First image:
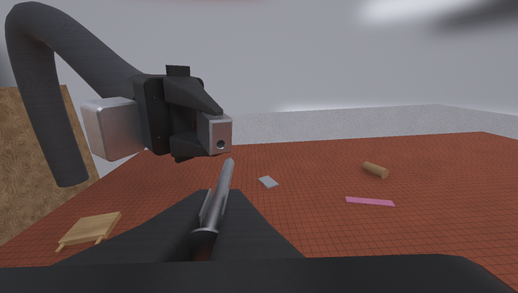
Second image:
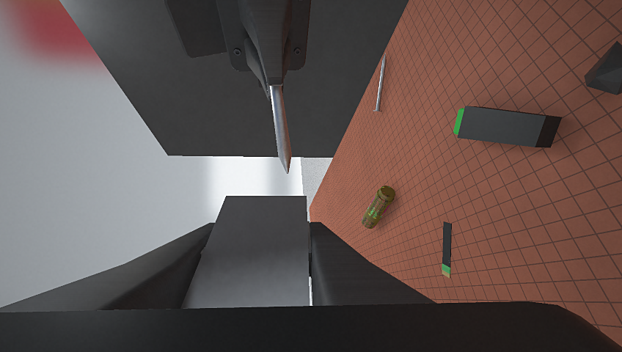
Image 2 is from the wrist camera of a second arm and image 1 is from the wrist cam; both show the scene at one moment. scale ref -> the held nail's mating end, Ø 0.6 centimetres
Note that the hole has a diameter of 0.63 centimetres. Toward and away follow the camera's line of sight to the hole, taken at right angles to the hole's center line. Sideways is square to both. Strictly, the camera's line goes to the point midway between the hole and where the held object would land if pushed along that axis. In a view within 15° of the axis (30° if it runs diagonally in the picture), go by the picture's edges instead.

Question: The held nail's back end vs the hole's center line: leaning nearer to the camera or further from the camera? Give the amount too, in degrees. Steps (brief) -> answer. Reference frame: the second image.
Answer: Tip at [287, 173]
50 mm back along its center line: [275, 88]
If it were straight, that would be at [291, 125]
The difference has a component of 38.4 px nearer to the camera
At about 1.74 px/mm, that's 38.4 / 1.74 = 22.1 mm
Its back end leans asin(22.1 / 50) = 26° that way, so its tip points further from the camera
Final answer: Nearer, 26°
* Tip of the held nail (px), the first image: [230, 158]
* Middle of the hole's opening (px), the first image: [221, 144]
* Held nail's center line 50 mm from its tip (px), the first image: [219, 199]
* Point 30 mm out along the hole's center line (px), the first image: [238, 163]
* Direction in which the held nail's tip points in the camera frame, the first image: [-0.05, -0.26, 0.96]
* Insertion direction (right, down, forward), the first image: [-0.50, -0.39, 0.78]
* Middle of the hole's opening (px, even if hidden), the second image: [282, 209]
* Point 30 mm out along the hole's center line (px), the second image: [286, 164]
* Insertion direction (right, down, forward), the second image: [0.03, 0.58, -0.81]
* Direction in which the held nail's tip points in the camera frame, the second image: [0.17, 0.88, -0.44]
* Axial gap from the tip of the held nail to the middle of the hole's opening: 21.0 mm
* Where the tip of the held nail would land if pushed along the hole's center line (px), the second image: [284, 207]
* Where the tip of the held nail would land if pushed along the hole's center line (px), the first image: [219, 145]

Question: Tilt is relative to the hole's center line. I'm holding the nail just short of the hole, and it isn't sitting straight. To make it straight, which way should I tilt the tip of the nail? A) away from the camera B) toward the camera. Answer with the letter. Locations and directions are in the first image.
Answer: B

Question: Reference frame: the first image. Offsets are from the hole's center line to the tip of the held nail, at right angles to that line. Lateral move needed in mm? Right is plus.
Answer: 1.5 mm

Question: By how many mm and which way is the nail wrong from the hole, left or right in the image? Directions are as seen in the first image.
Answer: 1.5 mm left
